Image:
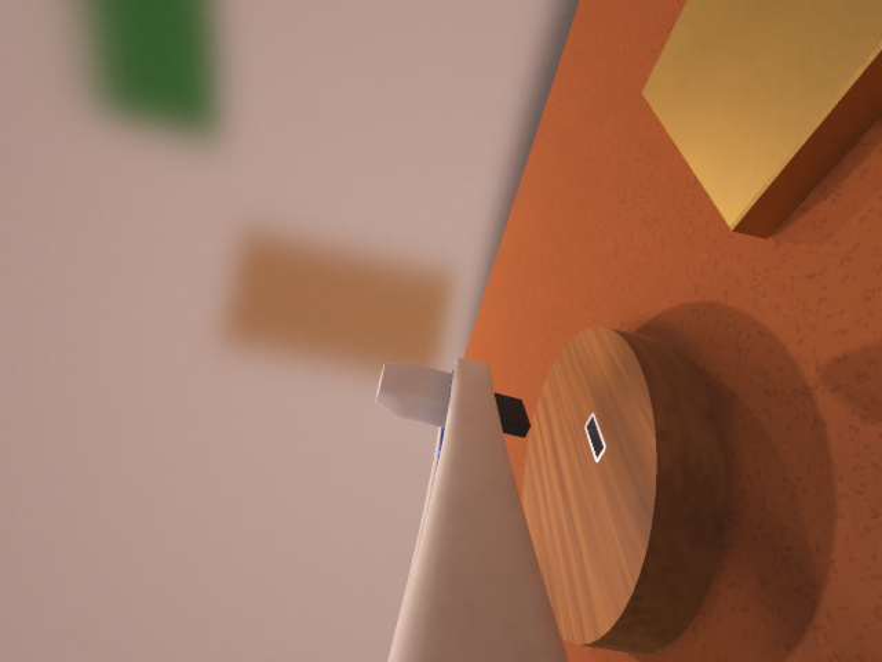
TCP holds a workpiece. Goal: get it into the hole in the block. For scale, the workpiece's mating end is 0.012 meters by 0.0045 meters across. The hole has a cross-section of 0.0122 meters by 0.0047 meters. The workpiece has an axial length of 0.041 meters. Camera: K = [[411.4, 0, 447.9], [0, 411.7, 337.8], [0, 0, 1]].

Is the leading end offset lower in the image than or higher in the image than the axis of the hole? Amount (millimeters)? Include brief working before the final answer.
Leading end at (523, 418), hole at (594, 436)
Gap along the axis ≈ 21.3 mm
Pushed straight in, it lands at (596, 432)
Its miss has a component of 4.5 px toward the top of the picture
Scale that way ≈ 3.61 px/mm
Offset = 4.5 / 3.61 = 1.2 mm
Final answer: 1.2 mm higher
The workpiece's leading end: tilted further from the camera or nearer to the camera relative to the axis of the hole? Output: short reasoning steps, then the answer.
If it were straight, the workpiece would be seen about 74° from end-on
It's seen about 67° from end-on
Its back end leans 74 - 67 = 7° nearer to the camera, so its leading end points further from the camera
Final answer: Further
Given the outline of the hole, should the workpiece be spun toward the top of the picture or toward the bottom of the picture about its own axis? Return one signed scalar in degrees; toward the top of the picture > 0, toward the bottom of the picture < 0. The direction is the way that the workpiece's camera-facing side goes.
-7
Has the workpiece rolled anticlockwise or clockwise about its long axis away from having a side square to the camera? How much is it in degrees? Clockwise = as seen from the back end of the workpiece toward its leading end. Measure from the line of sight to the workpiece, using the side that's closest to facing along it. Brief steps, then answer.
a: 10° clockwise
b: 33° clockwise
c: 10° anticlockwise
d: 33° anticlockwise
Across its leading end, its midline runs from (520, 424) to (526, 411)
Square to the camera, that would run from (521, 426) to (525, 410)
So it's rolled about 33° clockwise
Final answer: b
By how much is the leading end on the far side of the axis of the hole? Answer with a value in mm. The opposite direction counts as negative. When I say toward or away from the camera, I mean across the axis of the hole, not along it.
-0.8
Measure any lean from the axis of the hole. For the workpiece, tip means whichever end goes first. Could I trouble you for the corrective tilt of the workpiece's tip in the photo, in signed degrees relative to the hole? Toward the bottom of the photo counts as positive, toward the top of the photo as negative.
-3°
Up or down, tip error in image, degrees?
Down 3°
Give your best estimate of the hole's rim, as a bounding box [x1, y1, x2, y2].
[586, 415, 604, 459]
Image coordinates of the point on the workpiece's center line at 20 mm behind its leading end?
(455, 401)
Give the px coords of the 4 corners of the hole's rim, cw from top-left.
(592, 415), (604, 447), (597, 459), (586, 427)
